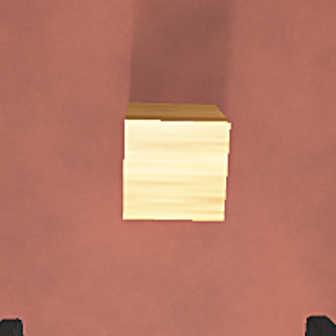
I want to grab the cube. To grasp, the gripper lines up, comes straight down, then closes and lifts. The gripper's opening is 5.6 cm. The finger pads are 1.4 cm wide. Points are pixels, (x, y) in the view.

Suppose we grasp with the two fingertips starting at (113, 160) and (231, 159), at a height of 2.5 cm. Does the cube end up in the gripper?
Yes
